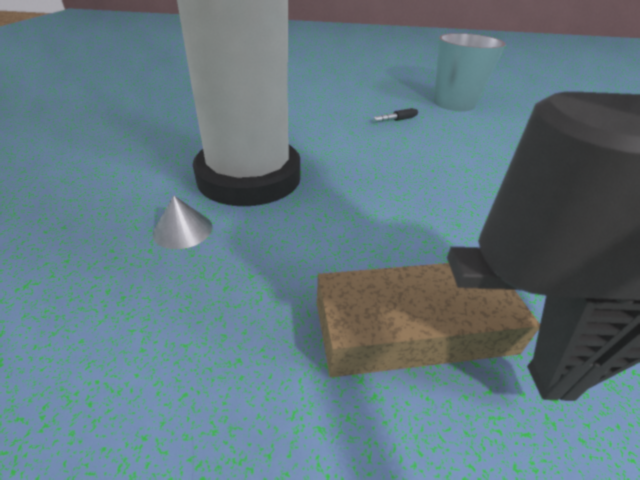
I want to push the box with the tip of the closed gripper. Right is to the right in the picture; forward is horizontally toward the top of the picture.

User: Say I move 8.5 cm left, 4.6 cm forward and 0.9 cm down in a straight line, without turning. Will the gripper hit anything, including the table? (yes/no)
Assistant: yes
